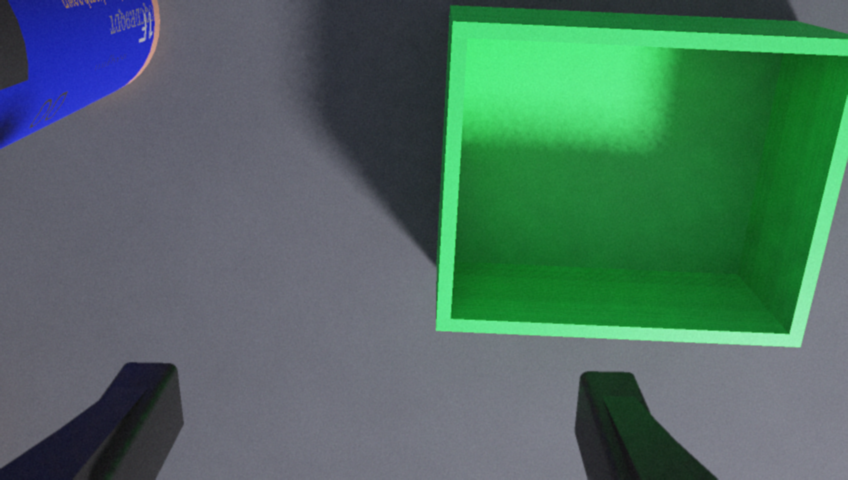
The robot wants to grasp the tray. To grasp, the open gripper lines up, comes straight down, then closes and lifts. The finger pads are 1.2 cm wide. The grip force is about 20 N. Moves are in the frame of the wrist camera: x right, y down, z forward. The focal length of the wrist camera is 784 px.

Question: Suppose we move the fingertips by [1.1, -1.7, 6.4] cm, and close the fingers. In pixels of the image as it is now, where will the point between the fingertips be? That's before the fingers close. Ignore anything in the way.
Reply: [430, 291]

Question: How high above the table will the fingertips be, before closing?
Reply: 5.3 cm

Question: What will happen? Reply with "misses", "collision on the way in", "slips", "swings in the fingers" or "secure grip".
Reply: misses

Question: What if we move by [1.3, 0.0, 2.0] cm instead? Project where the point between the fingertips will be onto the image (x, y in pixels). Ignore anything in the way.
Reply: [443, 381]

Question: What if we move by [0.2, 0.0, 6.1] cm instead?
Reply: [398, 354]

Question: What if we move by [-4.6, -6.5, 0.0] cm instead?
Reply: [148, 75]

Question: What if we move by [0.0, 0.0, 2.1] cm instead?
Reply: [384, 380]

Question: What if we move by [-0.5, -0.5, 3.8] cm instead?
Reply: [368, 349]
